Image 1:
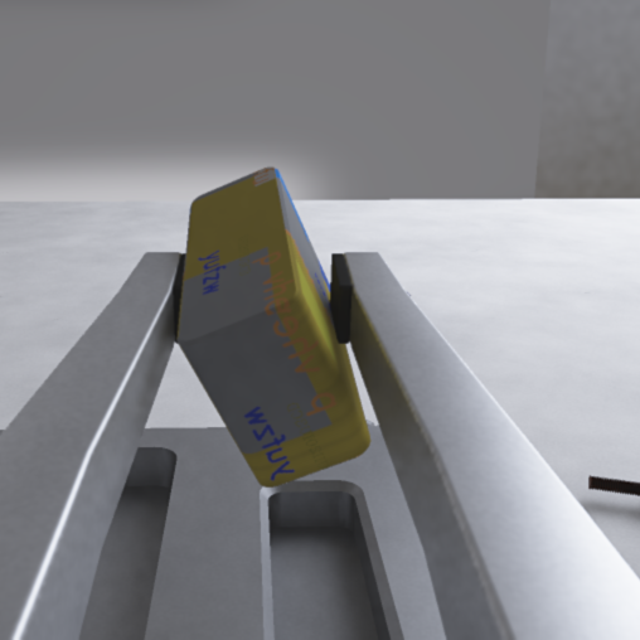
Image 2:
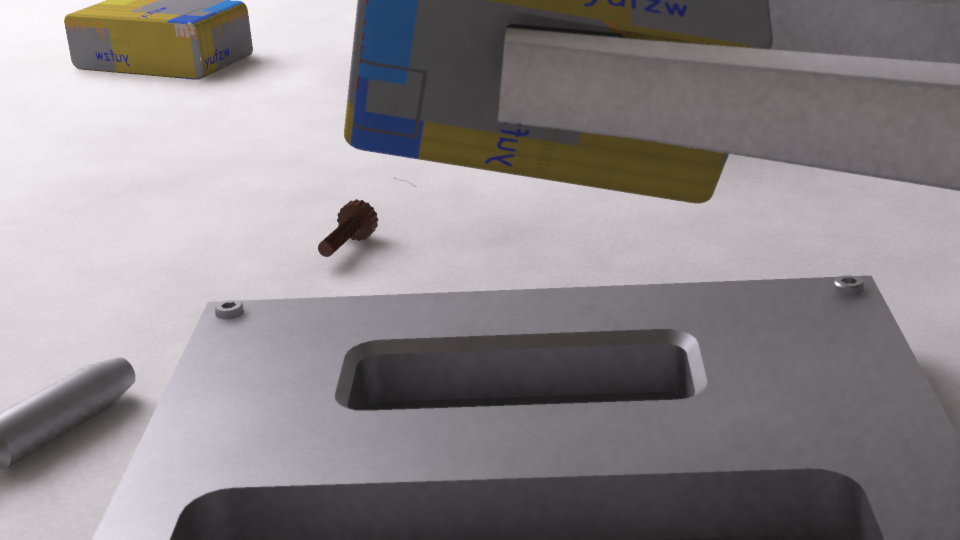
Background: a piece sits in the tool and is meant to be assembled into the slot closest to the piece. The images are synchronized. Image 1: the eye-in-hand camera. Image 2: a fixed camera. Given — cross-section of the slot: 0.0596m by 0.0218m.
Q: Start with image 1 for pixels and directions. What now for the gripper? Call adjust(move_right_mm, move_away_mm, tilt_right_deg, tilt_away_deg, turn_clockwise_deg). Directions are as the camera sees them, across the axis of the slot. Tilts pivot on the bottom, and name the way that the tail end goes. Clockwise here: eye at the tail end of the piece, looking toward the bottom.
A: adjust(4.9, 4.4, 22, 16, -1)
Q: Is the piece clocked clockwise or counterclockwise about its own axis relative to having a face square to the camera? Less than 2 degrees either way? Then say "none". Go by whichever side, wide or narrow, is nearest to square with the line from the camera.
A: clockwise
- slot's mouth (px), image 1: (321, 557)
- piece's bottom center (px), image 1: (300, 370)
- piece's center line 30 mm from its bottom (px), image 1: (237, 245)
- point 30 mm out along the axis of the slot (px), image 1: (323, 429)
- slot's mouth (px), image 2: (520, 368)
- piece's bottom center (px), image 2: (531, 135)
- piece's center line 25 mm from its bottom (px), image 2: (562, 9)
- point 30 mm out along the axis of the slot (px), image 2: (511, 209)
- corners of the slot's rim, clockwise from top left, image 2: (358, 345), (684, 333), (698, 392), (343, 405)
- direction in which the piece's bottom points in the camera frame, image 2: [-0.15, 0.65, 0.74]
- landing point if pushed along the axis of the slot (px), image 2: (542, 381)
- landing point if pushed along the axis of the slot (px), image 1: (298, 569)
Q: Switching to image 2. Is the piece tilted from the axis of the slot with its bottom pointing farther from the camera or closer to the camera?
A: farther
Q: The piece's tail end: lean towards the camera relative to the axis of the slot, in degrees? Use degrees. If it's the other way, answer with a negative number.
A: 24.3
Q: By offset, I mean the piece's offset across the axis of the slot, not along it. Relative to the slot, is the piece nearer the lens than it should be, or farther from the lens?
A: Nearer
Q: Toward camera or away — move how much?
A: 5.3 mm away from the camera.
